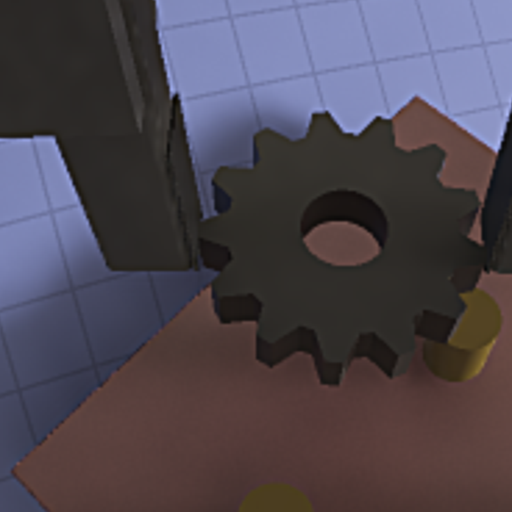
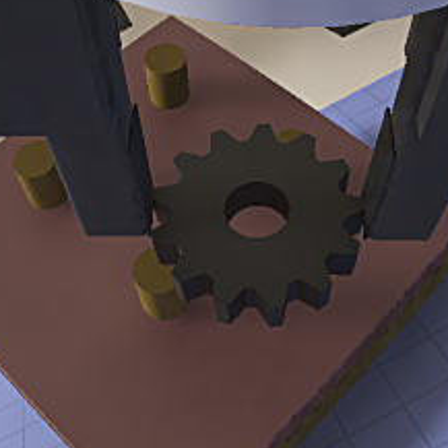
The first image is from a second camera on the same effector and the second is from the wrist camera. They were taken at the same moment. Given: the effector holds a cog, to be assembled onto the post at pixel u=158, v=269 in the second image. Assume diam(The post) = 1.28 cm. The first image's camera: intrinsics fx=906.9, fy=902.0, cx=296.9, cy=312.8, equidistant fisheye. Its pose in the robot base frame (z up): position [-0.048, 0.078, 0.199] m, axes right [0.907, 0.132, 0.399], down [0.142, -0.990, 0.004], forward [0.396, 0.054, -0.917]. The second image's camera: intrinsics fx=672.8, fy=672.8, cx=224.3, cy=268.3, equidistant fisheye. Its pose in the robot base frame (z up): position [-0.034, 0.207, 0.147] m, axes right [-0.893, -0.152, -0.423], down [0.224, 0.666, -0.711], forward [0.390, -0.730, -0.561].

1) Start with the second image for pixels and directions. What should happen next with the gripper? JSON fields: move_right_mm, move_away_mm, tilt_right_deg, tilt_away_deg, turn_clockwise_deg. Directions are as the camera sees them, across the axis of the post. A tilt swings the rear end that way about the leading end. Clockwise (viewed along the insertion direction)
{"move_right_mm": -23.5, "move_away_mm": 4.0, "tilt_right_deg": 2, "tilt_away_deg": 0, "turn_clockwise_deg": 0}

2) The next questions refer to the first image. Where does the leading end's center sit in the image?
(340, 256)

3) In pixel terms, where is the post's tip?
(467, 317)

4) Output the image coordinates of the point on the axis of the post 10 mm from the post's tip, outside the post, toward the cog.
(476, 293)

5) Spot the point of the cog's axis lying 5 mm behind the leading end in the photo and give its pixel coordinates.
(342, 241)

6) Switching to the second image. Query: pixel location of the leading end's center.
(257, 232)

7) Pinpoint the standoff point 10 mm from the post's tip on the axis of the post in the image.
(153, 250)

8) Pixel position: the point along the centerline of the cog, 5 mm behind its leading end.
(257, 220)

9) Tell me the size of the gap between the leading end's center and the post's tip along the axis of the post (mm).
20.8

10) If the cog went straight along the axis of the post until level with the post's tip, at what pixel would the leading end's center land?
(255, 274)

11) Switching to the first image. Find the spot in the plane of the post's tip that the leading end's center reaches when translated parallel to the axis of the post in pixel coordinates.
(336, 310)
